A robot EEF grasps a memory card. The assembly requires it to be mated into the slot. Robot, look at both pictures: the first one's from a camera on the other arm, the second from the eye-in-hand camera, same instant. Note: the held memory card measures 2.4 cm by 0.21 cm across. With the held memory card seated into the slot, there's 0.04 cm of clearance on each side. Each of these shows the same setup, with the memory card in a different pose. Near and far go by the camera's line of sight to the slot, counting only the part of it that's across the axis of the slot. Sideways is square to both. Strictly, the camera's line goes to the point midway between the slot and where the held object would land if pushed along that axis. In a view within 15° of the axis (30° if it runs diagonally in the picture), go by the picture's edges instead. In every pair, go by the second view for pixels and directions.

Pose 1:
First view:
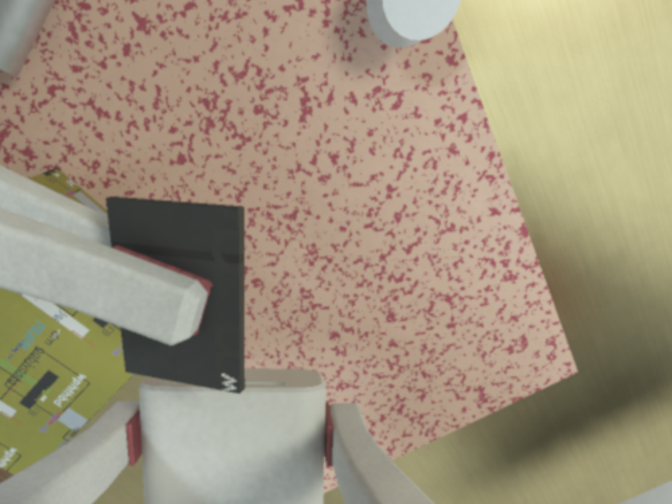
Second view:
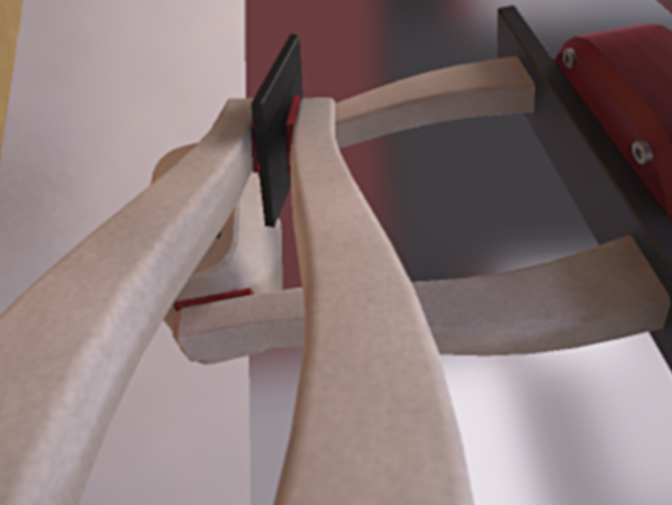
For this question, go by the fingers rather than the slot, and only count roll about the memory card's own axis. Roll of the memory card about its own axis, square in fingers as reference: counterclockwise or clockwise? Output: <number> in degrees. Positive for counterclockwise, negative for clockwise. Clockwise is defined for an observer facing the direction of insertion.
-12.1

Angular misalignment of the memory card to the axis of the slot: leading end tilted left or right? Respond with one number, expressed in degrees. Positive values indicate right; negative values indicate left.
-13.5

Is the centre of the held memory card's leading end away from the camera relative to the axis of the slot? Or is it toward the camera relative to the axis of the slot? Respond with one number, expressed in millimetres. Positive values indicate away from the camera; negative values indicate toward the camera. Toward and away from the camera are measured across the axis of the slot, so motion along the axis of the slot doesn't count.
-12

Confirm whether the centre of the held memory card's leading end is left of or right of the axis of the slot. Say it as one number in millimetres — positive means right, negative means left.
15

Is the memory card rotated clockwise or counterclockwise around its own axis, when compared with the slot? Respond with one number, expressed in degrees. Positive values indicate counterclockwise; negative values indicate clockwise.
-18.1

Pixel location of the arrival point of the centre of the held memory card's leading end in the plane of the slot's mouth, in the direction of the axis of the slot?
(292, 197)

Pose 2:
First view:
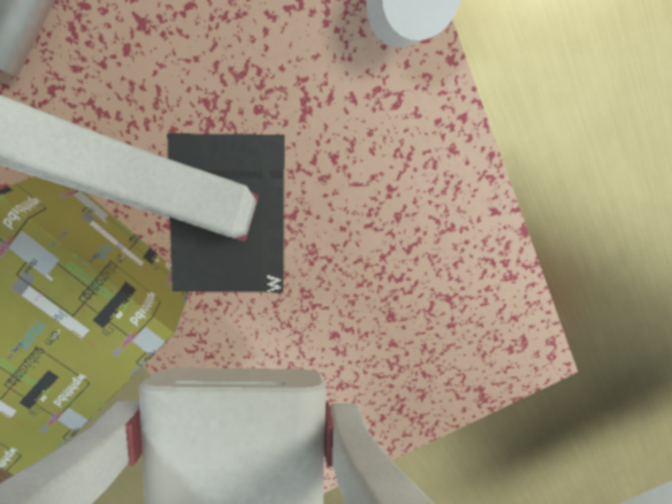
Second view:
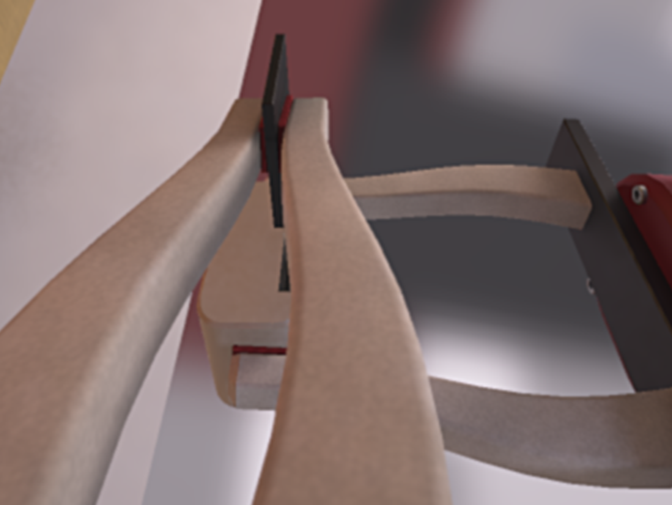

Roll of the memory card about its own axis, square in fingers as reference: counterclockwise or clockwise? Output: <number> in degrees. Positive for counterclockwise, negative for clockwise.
0.0

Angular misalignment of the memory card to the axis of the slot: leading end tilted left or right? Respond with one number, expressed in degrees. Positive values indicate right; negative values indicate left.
0.0

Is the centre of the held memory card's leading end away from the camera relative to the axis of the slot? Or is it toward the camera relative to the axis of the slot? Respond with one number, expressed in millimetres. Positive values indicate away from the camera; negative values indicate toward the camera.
0

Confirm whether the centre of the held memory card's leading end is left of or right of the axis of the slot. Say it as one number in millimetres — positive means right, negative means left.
0

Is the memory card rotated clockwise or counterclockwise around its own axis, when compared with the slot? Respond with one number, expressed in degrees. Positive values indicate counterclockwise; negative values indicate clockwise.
0.0

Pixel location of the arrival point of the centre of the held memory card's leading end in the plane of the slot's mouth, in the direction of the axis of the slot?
(289, 245)

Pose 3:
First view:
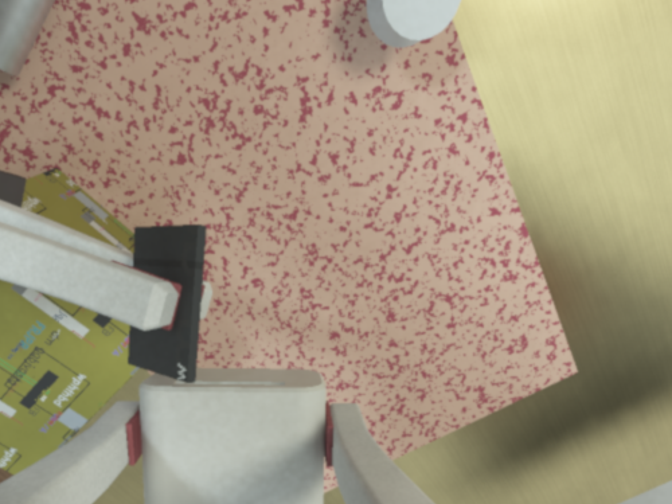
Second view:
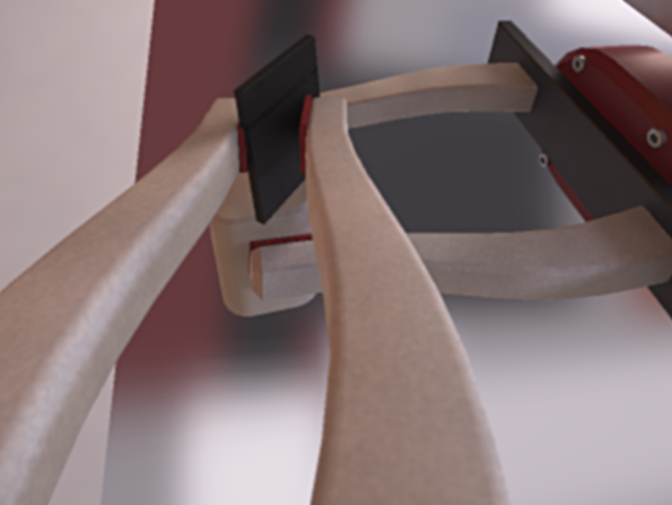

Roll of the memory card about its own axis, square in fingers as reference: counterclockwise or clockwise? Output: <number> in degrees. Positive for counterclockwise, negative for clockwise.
-29.5

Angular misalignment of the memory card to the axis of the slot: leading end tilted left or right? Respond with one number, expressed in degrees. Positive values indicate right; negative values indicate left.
2.5

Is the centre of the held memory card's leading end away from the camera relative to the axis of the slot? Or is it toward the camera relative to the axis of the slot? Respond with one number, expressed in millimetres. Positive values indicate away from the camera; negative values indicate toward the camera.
-16

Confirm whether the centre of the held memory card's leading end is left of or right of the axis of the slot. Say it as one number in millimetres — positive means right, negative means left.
2

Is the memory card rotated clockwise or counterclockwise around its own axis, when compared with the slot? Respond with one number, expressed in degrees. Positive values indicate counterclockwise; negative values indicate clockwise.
-42.6

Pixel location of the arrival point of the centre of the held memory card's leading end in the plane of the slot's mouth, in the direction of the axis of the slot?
(293, 194)

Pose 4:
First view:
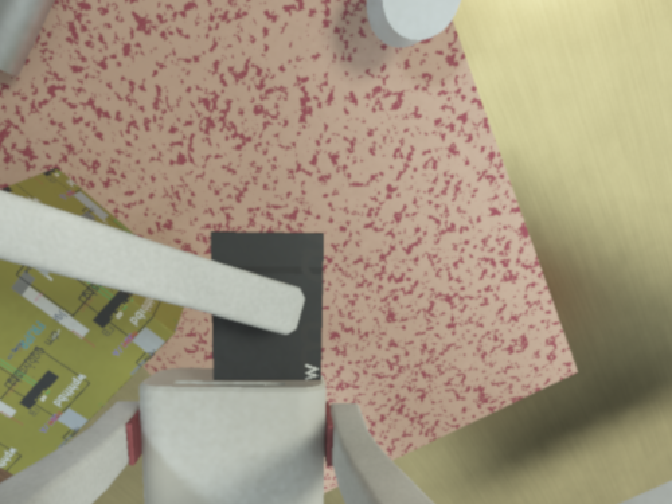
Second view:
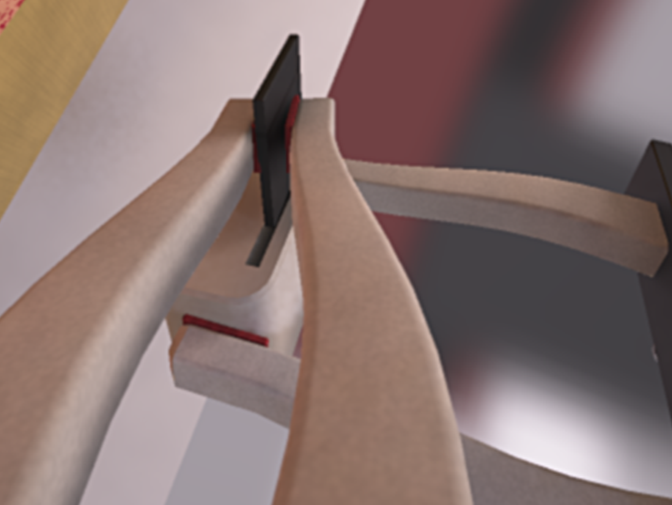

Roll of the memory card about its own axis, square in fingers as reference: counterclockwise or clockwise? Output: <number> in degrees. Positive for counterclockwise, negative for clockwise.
-11.1

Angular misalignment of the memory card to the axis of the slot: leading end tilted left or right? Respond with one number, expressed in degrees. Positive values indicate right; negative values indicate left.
0.0

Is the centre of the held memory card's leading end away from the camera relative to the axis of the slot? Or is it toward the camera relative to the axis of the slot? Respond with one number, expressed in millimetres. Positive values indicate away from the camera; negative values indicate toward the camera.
8

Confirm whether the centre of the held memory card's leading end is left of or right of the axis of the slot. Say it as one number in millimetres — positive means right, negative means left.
3

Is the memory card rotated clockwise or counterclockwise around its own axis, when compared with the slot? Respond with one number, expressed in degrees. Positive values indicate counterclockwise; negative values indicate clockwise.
2.6

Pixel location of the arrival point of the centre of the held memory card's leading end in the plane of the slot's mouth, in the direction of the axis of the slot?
(286, 189)

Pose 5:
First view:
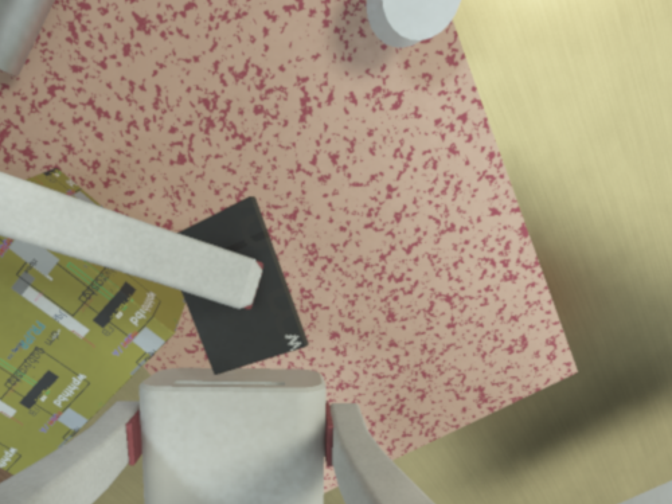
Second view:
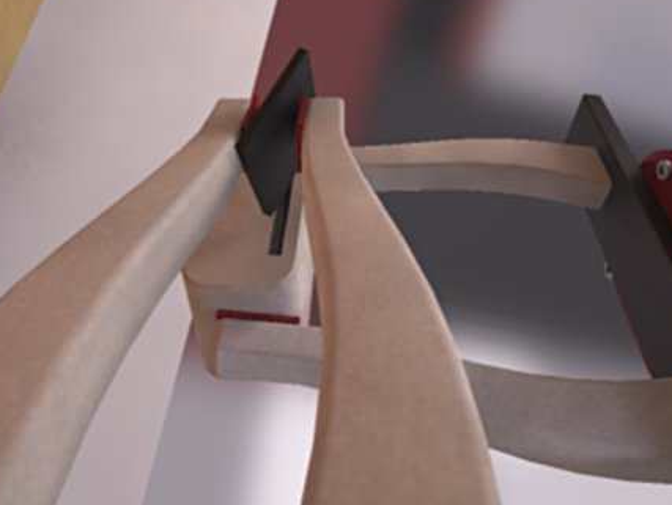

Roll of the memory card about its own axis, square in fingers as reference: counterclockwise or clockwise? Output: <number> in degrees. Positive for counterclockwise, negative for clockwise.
-26.1

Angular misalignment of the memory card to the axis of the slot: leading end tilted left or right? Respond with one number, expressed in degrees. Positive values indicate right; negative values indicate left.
5.6

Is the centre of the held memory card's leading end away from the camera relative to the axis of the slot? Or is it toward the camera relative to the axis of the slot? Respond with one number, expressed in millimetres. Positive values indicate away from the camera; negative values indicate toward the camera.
6

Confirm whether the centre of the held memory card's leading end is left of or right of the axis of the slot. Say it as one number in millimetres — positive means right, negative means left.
3

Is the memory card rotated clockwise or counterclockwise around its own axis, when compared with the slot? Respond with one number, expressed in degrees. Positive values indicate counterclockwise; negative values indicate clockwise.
-24.2

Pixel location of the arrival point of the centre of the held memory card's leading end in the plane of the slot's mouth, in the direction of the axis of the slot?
(294, 186)
